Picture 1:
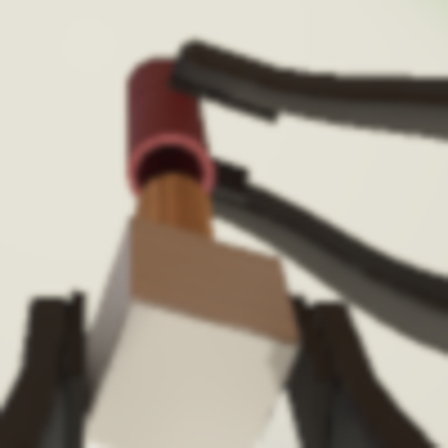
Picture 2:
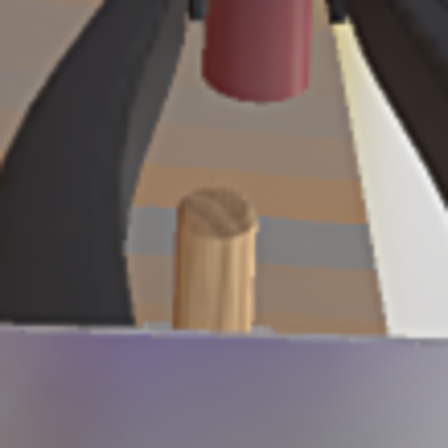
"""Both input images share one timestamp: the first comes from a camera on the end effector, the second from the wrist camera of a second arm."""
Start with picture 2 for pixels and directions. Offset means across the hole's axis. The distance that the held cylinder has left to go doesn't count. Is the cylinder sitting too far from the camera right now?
Yes
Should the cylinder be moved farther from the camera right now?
No
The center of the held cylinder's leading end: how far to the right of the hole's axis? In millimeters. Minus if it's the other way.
-4.8
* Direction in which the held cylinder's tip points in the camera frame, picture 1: [0.02, -0.33, 0.94]
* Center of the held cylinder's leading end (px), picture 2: x=216, y=206
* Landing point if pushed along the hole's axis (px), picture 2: x=219, y=66
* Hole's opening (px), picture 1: x=170, y=174
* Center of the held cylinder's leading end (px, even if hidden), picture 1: x=172, y=206
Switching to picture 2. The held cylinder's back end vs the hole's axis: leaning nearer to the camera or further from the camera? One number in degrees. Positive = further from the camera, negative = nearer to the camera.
1
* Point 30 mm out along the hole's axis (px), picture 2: x=249, y=277
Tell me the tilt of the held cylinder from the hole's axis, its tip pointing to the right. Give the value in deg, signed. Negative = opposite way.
1
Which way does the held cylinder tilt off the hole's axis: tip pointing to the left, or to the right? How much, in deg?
1° right
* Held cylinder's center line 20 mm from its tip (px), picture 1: x=178, y=276
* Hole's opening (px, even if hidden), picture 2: x=255, y=75
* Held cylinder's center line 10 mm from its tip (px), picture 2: x=214, y=270
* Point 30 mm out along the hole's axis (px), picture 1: x=179, y=270
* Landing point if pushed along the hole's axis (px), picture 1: x=167, y=146
